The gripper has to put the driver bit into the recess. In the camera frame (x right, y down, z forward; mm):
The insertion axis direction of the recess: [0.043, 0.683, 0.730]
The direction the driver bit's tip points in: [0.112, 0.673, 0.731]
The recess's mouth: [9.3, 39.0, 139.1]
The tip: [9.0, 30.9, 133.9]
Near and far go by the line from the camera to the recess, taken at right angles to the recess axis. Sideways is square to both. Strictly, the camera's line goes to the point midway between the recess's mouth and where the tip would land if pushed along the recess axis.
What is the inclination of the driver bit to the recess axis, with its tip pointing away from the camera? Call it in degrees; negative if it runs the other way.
0.7

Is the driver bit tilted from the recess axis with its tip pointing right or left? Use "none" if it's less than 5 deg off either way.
none

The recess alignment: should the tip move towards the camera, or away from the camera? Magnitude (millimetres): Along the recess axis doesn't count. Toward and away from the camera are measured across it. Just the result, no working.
Towards, 2.3 mm
